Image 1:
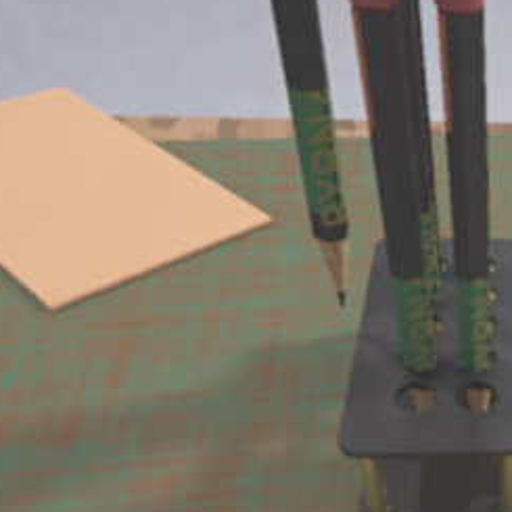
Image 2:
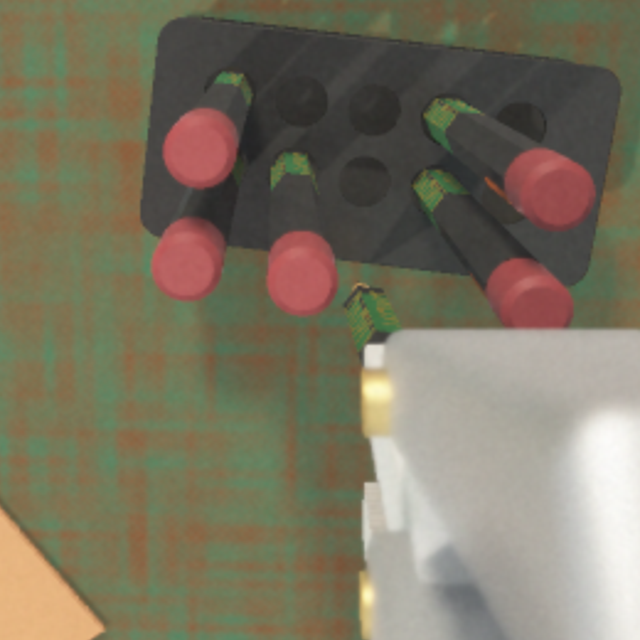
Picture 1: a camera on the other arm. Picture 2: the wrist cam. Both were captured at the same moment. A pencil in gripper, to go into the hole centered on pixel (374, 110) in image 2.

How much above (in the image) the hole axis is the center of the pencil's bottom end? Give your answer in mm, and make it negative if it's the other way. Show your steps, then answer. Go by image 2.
Leading end at (357, 284), hole at (374, 110)
Gap along the axis ≈ 6.2 mm
Pushed straight in, it lands at (355, 276)
Its miss has a component of 166.1 px toward the bottom of the picture
Scale that way ≈ 4.92 px/mm
Offset = 166.1 / 4.92 = 33.8 mm
=> -33.8
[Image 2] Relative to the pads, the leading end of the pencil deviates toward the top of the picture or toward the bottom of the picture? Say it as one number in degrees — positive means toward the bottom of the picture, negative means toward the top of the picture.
5
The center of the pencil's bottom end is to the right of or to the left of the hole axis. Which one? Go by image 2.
left
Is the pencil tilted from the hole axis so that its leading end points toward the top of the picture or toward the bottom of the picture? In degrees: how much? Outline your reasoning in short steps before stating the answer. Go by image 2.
Leading end at (357, 284)
30 mm back along its center line: (372, 320)
If it were straight, that would be at (370, 328)
The difference has a component of 7.9 px toward the top of the picture
At about 5.63 px/mm, that's 7.9 / 5.63 = 1.4 mm
Its rear end leans asin(1.4 / 30) = 3° that way, so its leading end points toward the bottom of the picture
=> down, 3 deg
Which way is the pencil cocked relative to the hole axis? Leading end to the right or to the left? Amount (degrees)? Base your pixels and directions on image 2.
left, 1 deg
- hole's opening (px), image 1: (477, 324)
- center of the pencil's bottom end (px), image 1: (343, 306)
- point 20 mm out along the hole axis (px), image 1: (474, 257)
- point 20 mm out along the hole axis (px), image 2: (384, 121)
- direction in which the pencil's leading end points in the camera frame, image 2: [0.04, -0.14, 0.99]
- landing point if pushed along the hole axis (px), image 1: (347, 326)
